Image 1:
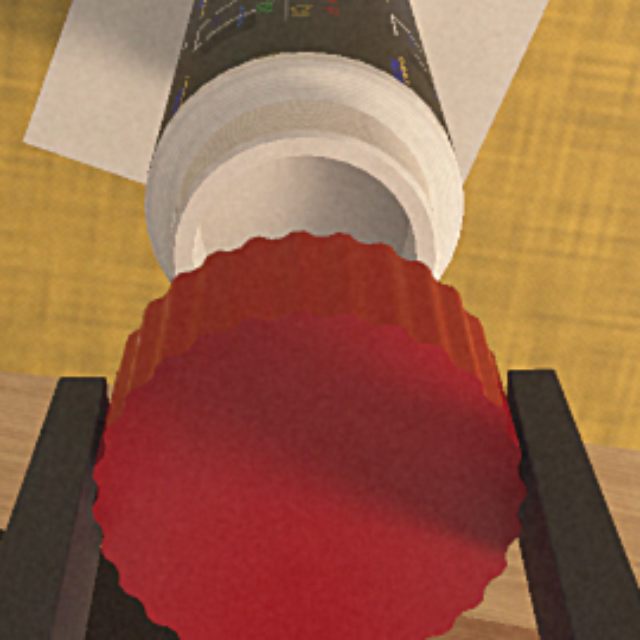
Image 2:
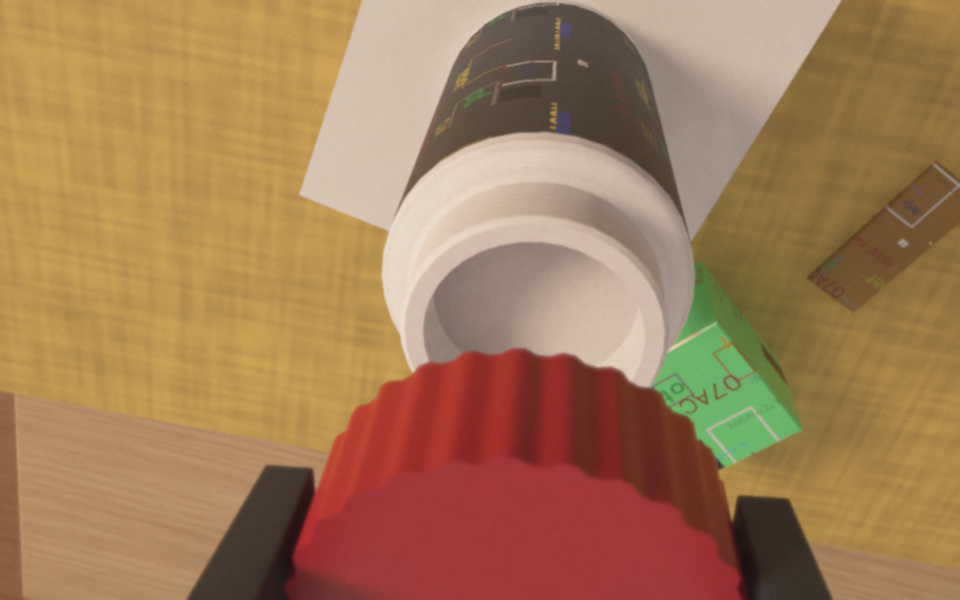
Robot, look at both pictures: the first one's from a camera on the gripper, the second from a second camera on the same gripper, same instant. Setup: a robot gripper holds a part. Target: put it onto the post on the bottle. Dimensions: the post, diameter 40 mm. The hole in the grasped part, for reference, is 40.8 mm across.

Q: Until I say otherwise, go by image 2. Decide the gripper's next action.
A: It's lined up and straight, so slide it straight on.
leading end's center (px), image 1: [307, 403]
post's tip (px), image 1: [305, 257]
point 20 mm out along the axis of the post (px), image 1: [306, 336]
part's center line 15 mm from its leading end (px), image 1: [309, 492]
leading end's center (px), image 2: [521, 511]
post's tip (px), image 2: [532, 339]
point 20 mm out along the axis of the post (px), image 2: [526, 427]
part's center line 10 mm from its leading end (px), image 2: [516, 581]
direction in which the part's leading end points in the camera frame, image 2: [0.09, -0.52, 0.85]
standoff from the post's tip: 34.4 mm
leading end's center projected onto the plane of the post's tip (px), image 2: [532, 341]
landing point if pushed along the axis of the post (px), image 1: [305, 255]
